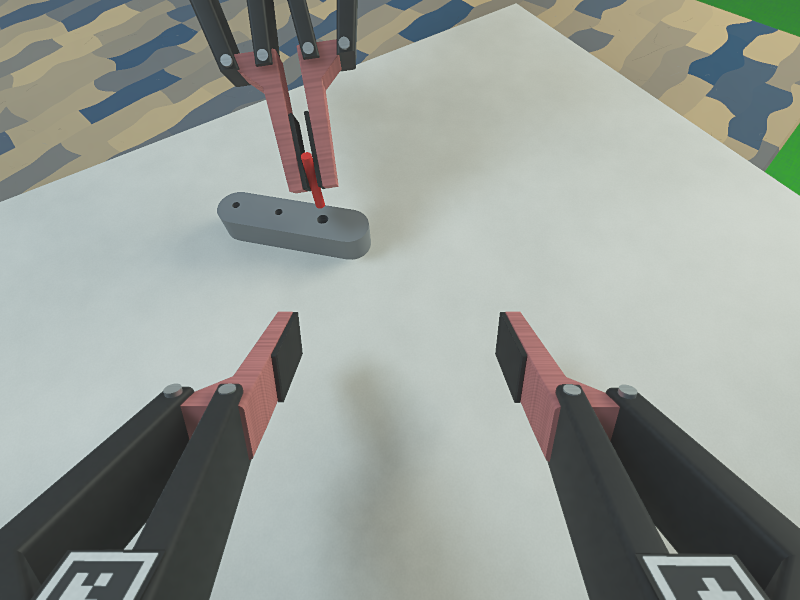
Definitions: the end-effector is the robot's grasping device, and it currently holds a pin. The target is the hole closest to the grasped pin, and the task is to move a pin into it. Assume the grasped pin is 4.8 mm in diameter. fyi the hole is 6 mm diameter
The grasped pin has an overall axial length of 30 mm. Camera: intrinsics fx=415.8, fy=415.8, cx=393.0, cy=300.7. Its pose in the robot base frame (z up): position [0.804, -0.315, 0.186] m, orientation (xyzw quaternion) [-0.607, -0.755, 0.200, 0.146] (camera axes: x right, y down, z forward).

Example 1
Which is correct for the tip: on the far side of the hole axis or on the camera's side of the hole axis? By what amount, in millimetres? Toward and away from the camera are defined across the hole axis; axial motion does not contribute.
Camera's side, 1 mm
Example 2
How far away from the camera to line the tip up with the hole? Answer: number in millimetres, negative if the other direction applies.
1
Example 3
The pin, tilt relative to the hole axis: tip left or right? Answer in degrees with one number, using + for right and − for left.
1.2
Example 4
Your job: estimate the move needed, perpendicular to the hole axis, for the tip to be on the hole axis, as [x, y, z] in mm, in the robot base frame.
[-0.6, -1.2, 0.0]
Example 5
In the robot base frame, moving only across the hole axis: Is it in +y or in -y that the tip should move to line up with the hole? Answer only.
-y
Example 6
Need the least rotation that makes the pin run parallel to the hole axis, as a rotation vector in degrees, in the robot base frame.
[-3, 3, 0]
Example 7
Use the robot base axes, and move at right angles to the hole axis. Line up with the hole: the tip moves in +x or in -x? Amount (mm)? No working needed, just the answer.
-x, 1 mm
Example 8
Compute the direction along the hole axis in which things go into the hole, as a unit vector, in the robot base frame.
[0.00, 0.00, -1.00]
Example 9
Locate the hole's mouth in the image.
[322, 219]
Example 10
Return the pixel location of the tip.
[320, 205]
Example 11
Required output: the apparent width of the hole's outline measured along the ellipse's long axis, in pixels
11 px
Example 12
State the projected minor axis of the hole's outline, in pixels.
9 px
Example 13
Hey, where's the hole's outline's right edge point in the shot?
[328, 217]
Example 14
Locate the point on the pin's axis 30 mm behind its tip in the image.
[306, 155]
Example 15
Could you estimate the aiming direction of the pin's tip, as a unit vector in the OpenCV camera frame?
[0.06, 0.53, 0.85]
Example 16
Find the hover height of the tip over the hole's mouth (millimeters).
12 mm
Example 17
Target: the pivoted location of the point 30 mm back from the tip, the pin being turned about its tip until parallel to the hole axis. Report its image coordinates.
[308, 158]
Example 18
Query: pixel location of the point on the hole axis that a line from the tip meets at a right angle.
[318, 203]
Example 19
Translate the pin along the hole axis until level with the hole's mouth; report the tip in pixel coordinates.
[324, 220]
